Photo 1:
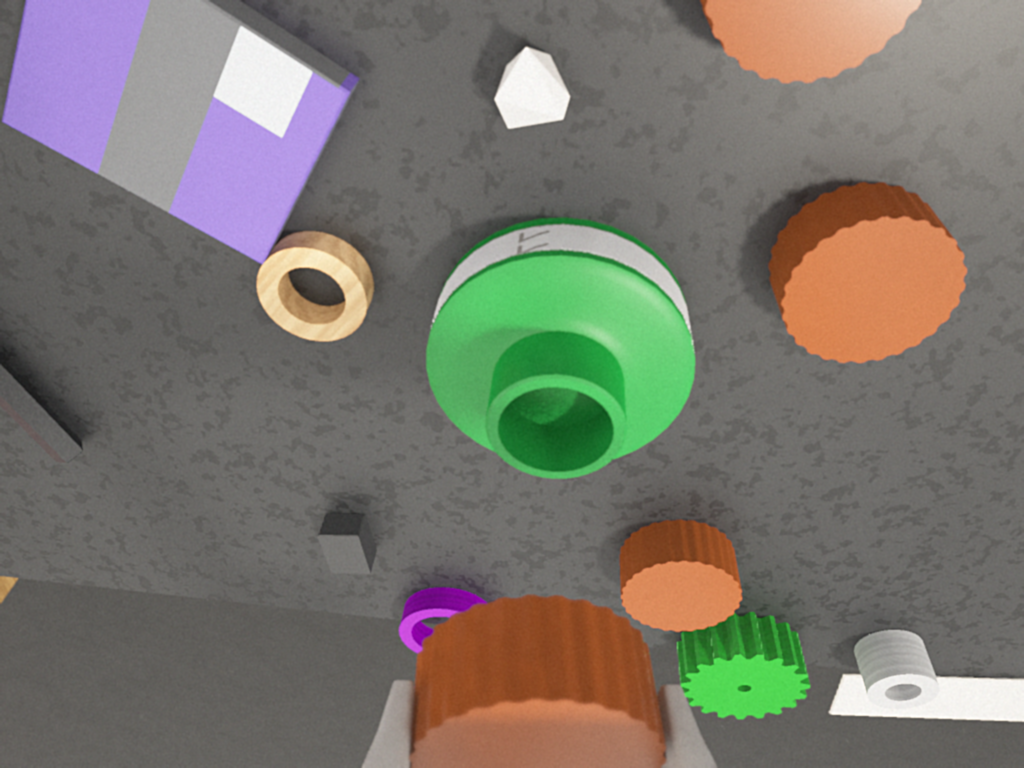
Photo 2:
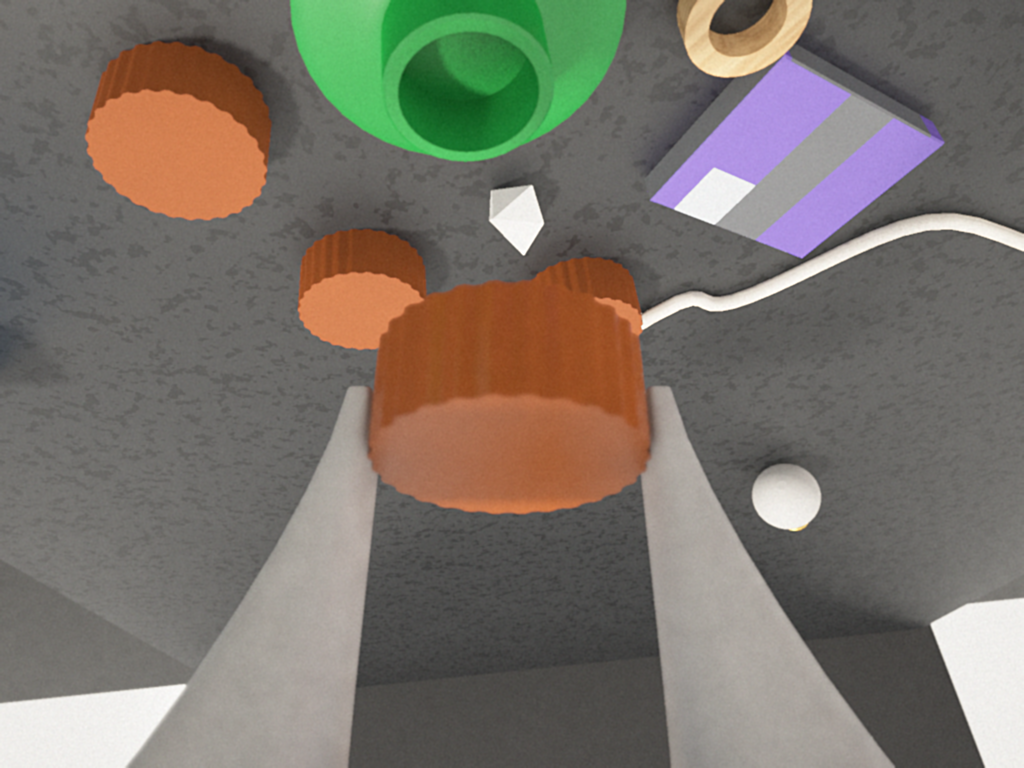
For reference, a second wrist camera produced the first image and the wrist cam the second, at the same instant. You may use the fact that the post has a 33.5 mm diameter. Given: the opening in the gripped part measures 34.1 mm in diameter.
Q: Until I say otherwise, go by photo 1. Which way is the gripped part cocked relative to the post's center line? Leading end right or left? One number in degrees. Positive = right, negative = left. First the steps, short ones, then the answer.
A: Leading end at (533,664)
10 mm back along its center line: (535,720)
If it were straight, that would be at (529,720)
The difference has a component of 6.1 px right
At about 6.15 px/mm, that's 6.1 / 6.15 = 1.0 mm
Its rear end leans asin(1.0 / 10) = 6° that way, so its leading end points left
=> -6

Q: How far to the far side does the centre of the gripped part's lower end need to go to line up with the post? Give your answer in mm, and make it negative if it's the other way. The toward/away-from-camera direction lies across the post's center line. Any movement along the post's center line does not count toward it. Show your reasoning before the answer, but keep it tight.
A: Photo 1: leading end at (533,664), post at (555,431)
Photo 2: leading end at (509,360), post at (469,96)
Let g be the gap along the axis, d the offset away from photo 1's camera, and s the offset to the right in photo 1
s ≈ -1.8 mm
In photo 1 it looks 40.3 mm out along the axis: 0.68 g + 0.73 d + 0.01 s = 40.3
In photo 2 it looks 38.3 mm out along the axis: 0.61 g - 0.79 d + 0.01 s = 38.3
Solving: g = 60.9 mm, d = -1.5 mm
=> 1.5
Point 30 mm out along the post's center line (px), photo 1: (550,531)
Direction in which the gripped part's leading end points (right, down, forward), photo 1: [-0.02, -0.63, 0.78]
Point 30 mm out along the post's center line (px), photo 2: (481,209)
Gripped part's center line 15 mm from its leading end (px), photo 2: (509,449)
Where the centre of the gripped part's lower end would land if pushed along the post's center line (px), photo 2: (479,102)
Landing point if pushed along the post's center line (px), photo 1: (548,425)
